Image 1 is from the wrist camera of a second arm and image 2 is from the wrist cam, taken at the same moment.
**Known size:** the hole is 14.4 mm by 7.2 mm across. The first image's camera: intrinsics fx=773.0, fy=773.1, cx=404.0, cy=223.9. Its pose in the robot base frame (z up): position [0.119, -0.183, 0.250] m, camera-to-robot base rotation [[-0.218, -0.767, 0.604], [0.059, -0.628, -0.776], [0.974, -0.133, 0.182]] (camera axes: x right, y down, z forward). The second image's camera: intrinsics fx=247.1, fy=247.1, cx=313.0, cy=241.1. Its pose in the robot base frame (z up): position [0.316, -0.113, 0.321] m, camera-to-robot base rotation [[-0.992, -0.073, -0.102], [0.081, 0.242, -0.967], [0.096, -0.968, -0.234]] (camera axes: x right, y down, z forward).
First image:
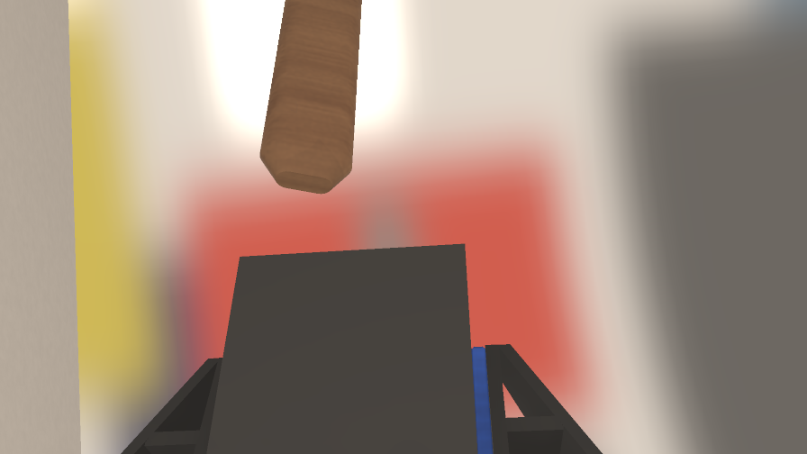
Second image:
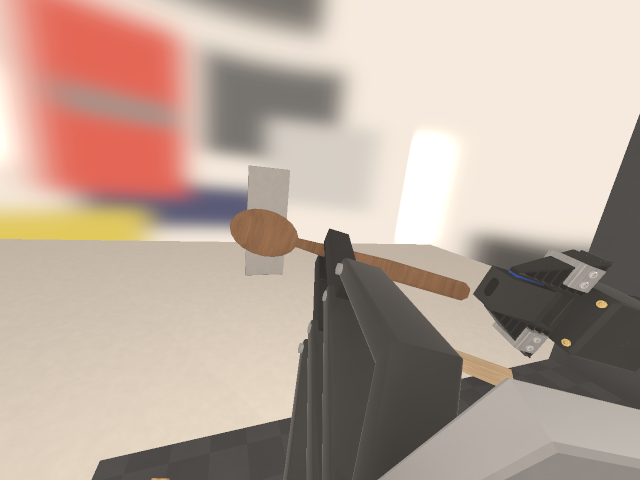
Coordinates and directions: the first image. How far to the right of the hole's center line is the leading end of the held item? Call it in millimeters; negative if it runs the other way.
-8.6
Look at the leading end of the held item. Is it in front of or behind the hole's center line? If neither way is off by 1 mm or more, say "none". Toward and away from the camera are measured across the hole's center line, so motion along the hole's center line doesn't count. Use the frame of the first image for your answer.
In front
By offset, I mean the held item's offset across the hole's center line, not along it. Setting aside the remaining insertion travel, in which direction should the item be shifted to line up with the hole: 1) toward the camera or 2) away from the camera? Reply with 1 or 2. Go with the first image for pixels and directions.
2
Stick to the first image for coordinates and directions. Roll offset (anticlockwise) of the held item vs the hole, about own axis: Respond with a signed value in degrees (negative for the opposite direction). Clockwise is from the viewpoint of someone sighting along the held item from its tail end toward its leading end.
21
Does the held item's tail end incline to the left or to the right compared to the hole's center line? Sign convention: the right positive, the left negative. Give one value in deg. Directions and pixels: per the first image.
0
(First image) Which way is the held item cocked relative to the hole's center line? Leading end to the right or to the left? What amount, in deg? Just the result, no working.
0°
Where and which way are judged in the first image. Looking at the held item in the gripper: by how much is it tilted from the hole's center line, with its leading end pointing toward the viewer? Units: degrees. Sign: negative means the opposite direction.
0
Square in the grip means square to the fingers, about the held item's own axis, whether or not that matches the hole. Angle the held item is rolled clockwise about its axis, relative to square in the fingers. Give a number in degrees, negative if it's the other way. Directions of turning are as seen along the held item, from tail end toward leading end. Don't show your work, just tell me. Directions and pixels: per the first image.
-29
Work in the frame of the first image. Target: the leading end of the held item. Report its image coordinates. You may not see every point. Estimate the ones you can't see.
(304, 182)
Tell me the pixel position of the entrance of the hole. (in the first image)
(362, 295)
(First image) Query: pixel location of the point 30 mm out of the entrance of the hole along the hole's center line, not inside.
(369, 127)
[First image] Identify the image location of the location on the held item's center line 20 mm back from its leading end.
(314, 84)
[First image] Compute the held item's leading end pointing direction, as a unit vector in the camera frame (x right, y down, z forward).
[0.00, 0.78, -0.63]
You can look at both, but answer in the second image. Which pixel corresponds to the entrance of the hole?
(491, 287)
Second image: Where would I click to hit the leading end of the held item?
(467, 292)
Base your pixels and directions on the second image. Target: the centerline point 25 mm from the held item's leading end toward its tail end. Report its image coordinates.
(436, 283)
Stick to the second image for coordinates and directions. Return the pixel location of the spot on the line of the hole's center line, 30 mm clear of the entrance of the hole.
(454, 275)
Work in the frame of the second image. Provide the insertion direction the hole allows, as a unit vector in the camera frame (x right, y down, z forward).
[0.95, 0.28, 0.15]
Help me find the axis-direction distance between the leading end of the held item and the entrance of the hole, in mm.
16.8 mm
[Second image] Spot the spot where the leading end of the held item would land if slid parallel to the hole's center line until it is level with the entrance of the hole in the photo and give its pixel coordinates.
(487, 298)
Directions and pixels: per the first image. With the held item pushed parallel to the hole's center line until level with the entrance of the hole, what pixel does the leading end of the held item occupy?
(292, 285)
